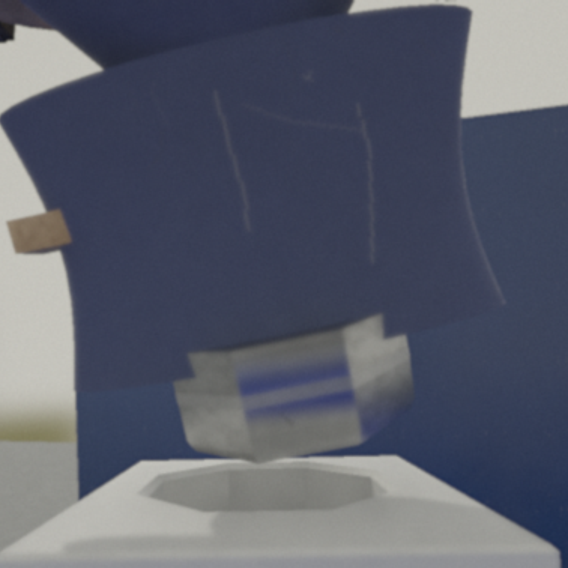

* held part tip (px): x=298, y=416
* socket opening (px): x=267, y=481
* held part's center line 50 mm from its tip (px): x=219, y=16
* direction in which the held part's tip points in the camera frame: [0.20, 0.96, 0.19]
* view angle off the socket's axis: 79°
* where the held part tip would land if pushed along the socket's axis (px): x=300, y=488

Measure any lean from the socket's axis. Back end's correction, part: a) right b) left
a

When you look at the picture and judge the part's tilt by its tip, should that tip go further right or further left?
The tip should go further left.

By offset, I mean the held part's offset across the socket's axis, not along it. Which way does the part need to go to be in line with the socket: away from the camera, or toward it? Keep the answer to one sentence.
It needs to go away from the camera.

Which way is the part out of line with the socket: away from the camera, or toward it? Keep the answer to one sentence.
It is out of line toward the camera.

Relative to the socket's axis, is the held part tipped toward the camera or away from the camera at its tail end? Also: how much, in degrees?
toward, 14°

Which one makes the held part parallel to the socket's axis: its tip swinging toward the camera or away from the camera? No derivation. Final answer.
toward
